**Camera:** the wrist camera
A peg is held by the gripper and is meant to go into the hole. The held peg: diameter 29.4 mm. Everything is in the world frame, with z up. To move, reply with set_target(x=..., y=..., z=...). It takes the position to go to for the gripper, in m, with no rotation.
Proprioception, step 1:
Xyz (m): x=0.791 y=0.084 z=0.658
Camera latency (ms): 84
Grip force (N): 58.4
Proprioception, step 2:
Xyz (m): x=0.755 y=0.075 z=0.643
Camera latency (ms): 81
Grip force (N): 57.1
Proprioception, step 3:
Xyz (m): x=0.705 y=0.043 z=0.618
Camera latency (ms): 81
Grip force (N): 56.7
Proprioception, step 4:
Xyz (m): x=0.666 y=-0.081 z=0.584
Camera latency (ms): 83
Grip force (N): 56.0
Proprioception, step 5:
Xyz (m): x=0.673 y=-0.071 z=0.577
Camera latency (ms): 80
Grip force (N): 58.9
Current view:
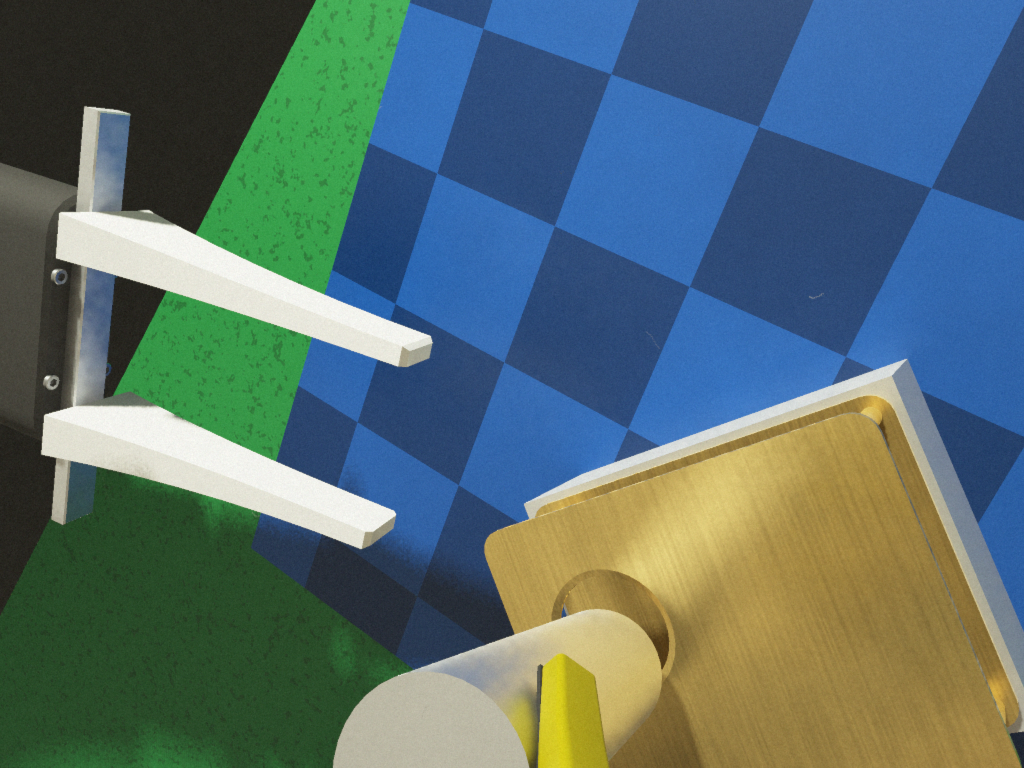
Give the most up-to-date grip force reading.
58.9 N

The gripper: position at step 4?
x=0.666 y=-0.081 z=0.584
